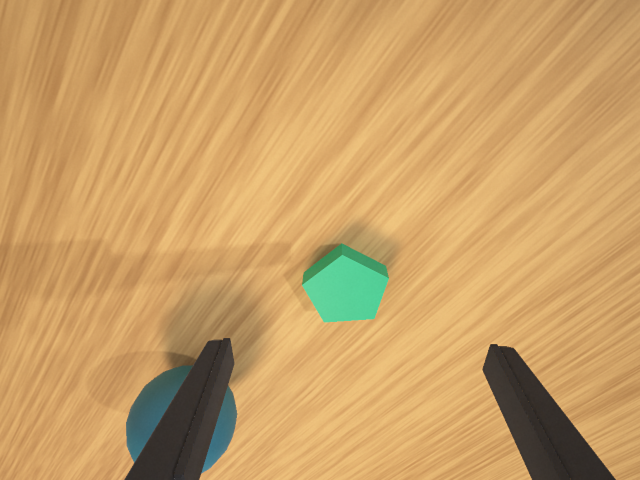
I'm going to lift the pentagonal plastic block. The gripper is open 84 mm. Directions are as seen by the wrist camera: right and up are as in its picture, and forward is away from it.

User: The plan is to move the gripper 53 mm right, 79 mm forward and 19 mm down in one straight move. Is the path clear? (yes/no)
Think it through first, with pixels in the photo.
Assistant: Path of the gripper's tip: (357, 353) to (439, 341)
Height above the table: 83 mm to 21 mm
Nothing is in the way.
Answer: yes
